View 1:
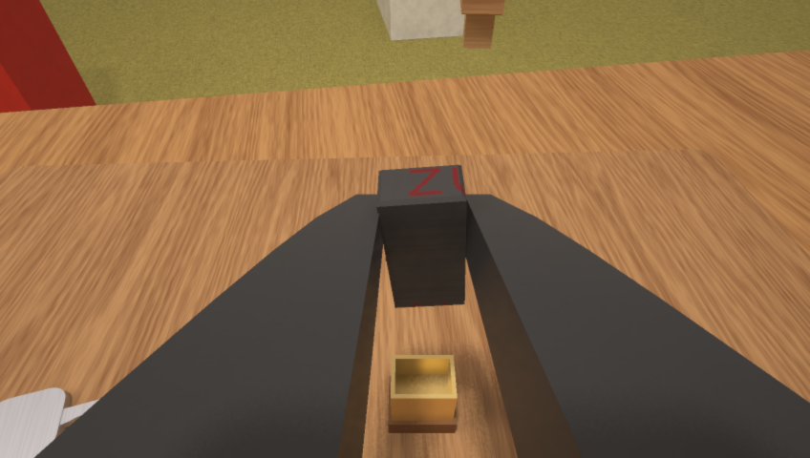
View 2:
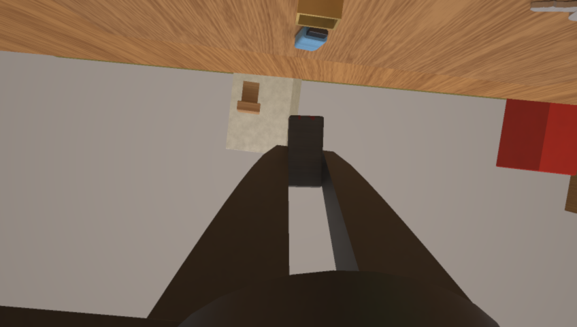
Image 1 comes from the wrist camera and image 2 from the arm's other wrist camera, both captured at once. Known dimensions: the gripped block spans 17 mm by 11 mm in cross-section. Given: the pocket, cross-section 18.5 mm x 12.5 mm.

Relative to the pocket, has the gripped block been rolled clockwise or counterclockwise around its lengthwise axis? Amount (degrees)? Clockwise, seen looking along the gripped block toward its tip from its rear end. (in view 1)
0 deg
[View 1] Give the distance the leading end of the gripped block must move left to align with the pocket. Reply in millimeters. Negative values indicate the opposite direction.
0.1
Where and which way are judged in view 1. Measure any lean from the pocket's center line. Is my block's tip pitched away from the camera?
Yes.
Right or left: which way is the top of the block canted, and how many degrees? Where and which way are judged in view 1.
Left, 5 degrees
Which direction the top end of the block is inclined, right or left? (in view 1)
It is inclined to the left.
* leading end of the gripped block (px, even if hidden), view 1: (429, 289)
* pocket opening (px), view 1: (423, 375)
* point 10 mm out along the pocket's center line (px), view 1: (424, 360)
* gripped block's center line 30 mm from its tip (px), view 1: (421, 202)
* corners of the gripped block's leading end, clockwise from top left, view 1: (398, 276), (457, 273), (461, 303), (398, 306)
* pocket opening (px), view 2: (317, 22)
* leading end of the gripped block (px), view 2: (305, 116)
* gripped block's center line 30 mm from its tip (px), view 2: (303, 175)
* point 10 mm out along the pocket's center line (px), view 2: (314, 42)
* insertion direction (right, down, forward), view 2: [0.12, -0.99, -0.06]
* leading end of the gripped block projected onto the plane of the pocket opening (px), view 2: (317, 21)
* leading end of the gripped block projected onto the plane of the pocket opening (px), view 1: (423, 377)
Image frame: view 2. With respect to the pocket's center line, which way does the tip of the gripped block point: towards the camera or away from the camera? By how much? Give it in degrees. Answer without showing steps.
away, 1 deg
